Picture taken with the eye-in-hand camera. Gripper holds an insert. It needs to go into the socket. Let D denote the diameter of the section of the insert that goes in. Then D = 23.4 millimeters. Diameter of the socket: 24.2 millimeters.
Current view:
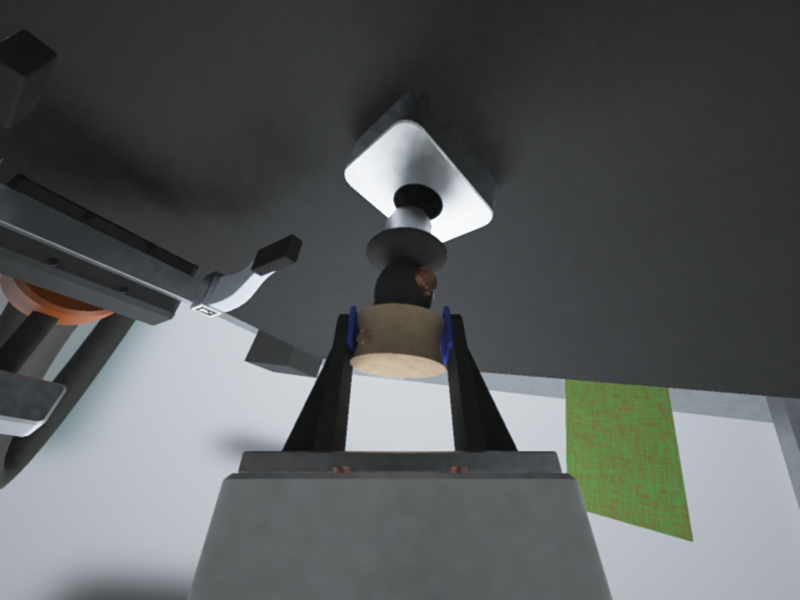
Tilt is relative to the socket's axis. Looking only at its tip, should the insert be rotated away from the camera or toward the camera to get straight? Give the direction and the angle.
Toward the camera, 1.6°

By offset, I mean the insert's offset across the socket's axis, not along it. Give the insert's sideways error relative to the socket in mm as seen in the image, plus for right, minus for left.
-2.1 mm

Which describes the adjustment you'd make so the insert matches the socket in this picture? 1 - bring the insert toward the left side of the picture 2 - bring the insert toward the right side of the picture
2

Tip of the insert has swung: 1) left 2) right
1

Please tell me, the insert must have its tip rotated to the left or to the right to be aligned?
To the right.

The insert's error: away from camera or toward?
Away from the camera.

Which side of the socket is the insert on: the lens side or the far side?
the far side
